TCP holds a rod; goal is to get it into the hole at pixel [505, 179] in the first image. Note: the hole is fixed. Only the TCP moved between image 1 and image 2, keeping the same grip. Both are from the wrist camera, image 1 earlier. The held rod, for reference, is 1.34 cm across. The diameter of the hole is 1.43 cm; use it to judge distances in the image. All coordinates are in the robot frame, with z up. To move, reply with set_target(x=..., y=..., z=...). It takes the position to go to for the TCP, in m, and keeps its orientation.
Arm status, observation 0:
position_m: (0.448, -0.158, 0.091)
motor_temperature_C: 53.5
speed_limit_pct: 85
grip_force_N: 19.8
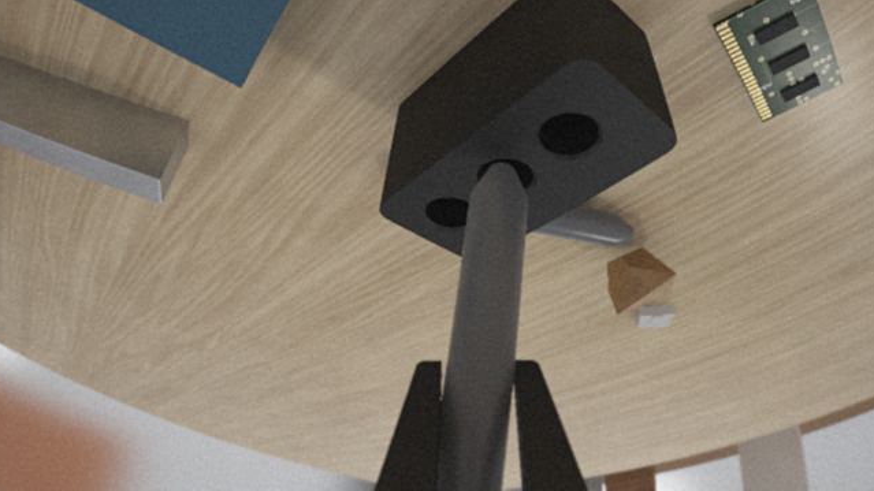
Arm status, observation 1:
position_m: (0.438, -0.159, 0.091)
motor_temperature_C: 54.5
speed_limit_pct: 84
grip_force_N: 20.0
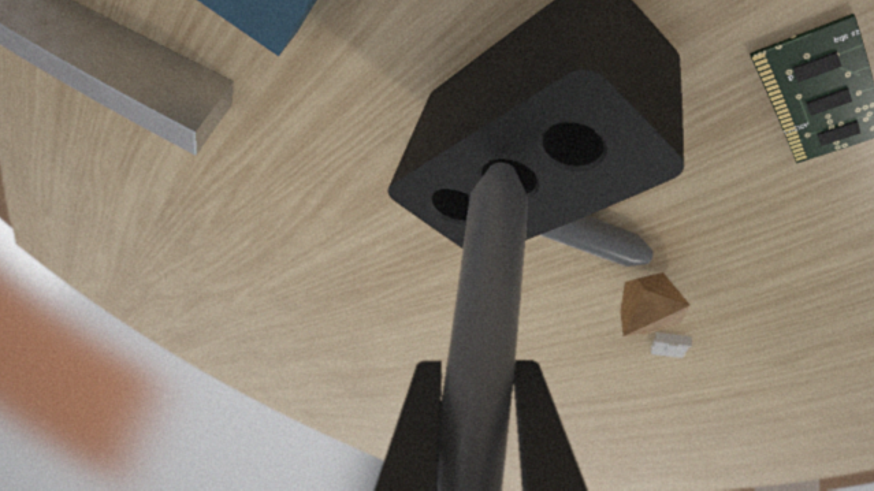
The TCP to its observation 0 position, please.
set_target(x=0.448, y=-0.158, z=0.091)

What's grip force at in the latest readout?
20.0 N

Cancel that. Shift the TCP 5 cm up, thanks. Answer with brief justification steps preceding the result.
Now at (0.438, -0.159, 0.091)
Move by (0.000, 0.000, 0.050)
x: 0.438 + 0.000 = 0.438
y: -0.159 + 0.000 = -0.159
z: 0.091 + 0.050 = 0.141
=> set_target(x=0.438, y=-0.159, z=0.141)
